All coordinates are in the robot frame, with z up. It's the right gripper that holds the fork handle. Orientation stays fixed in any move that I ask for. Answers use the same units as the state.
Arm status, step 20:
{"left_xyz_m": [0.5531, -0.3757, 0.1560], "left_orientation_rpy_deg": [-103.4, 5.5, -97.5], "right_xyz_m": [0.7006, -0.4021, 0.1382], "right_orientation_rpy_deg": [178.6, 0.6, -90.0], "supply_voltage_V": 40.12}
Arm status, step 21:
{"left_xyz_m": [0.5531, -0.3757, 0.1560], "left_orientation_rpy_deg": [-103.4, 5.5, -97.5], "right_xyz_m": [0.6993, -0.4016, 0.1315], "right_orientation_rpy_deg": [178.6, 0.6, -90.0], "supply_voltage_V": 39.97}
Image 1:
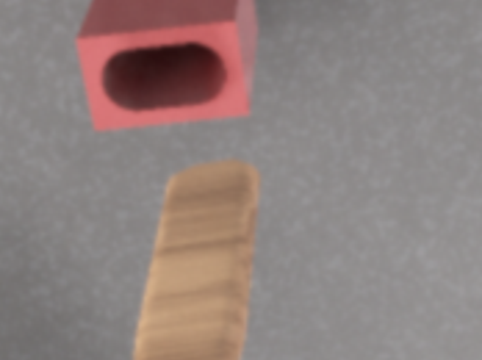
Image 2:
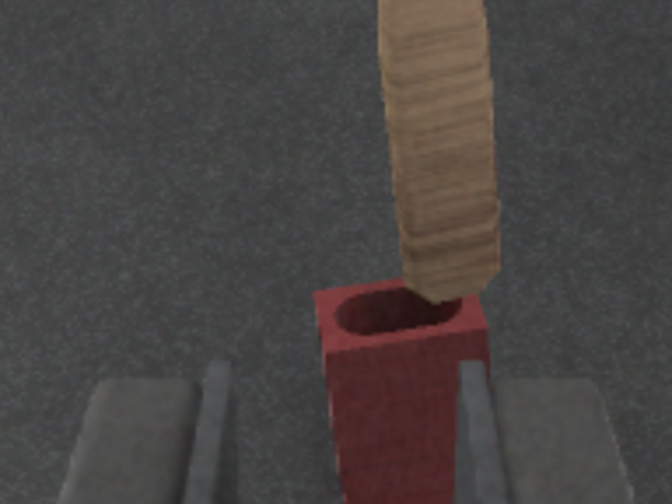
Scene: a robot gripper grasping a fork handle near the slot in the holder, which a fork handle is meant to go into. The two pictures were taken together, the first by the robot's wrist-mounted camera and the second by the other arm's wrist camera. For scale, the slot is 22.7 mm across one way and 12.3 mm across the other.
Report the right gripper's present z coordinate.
0.1315 m
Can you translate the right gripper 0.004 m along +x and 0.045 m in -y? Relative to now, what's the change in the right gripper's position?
[0.0040, -0.0450, 0.0000]
